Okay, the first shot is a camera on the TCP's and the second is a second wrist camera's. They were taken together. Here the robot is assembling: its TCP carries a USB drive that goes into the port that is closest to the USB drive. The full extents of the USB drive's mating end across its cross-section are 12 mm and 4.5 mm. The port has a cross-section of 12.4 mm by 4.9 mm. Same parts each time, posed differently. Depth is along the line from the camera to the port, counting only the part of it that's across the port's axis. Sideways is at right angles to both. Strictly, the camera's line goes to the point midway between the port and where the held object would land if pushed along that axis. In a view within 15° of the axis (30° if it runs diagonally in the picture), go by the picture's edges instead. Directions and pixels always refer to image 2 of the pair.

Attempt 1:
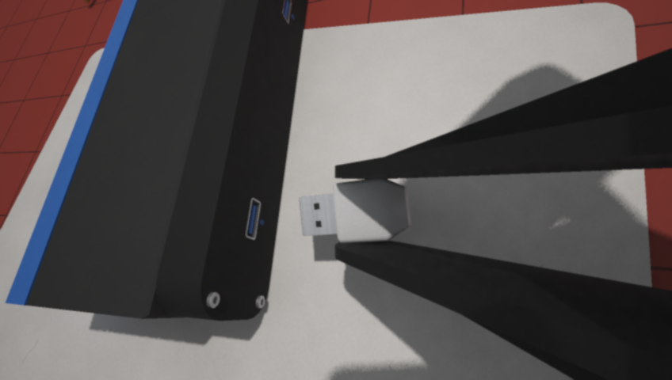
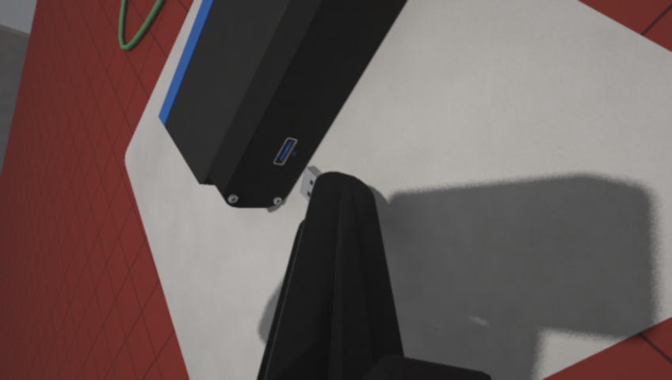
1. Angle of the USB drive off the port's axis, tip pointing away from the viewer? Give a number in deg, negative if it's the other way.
4
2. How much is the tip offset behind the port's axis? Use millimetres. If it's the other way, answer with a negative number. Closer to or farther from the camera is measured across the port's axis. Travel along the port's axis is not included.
-2
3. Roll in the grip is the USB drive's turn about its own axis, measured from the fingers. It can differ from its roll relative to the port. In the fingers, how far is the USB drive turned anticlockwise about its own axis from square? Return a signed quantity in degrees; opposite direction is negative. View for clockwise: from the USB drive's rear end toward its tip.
0
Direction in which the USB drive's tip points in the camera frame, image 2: [-0.60, -0.58, 0.56]

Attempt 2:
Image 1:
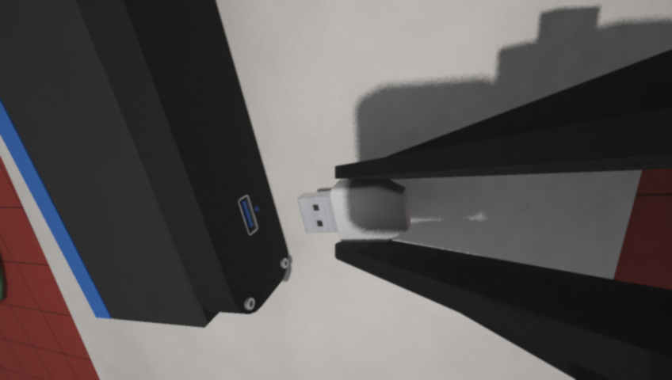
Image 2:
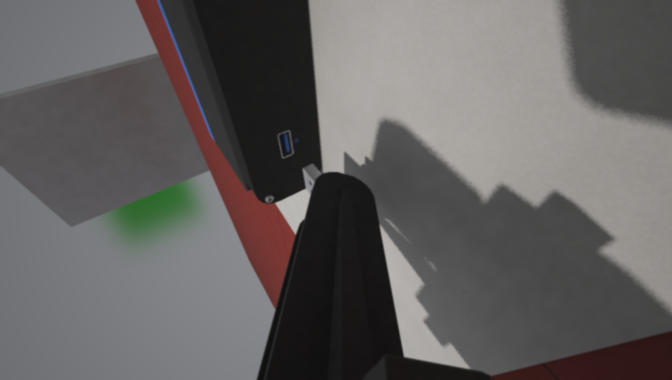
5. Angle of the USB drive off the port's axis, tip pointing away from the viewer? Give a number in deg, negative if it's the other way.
-1
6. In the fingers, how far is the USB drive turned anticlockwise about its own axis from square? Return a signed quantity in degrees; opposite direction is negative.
22
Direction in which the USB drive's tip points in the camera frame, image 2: [-0.54, -0.62, 0.57]
